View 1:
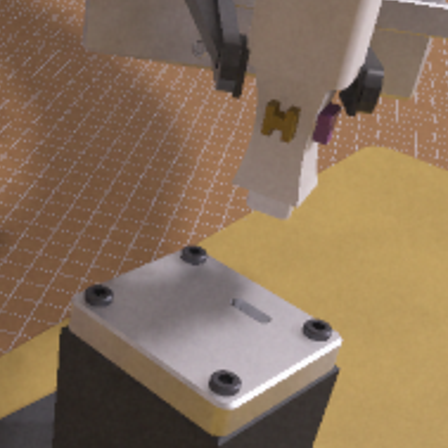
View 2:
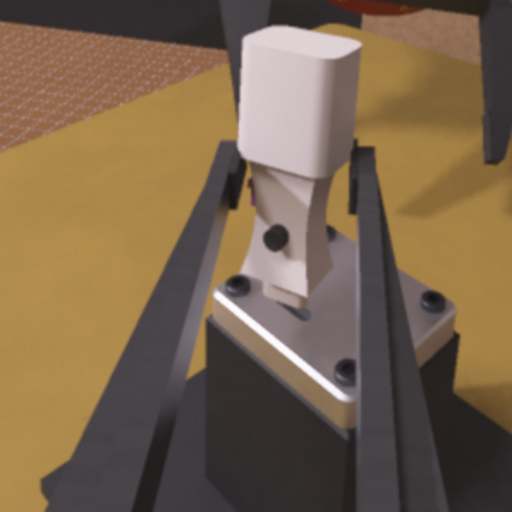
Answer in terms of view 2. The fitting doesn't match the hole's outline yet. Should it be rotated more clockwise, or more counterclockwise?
It should be rotated more clockwise.
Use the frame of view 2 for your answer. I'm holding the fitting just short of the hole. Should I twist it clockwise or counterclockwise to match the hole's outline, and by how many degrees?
Clockwise, 17 degrees.
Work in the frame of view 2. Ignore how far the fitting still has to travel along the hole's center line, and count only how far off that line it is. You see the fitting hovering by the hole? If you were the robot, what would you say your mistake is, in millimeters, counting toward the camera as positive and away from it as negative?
+17.4 mm
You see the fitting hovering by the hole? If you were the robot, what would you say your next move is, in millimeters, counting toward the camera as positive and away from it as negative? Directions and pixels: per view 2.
-17.4 mm
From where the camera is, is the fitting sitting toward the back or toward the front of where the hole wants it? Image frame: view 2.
front
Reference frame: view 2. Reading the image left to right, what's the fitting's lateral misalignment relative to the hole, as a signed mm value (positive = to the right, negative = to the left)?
-2.2 mm
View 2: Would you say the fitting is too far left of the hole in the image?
Yes
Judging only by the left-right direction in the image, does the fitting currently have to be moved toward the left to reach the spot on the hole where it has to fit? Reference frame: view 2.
No
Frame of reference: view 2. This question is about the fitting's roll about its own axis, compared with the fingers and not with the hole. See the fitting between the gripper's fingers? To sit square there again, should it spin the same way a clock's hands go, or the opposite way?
It should spin the opposite way to a clock's hands, by 25°.
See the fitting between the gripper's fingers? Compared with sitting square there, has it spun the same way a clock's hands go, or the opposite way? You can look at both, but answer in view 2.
It has spun the same way as a clock's hands, by 25°.
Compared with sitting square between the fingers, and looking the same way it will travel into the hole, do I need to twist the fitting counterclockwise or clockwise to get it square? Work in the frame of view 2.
counterclockwise
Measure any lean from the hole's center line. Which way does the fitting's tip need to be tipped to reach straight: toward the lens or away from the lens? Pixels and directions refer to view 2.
Away from the lens, by 5°.
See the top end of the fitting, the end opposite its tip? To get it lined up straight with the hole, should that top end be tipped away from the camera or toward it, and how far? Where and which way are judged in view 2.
Toward the camera, 5 degrees.
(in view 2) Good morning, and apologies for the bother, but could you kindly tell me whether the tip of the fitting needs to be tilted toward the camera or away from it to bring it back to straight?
Away
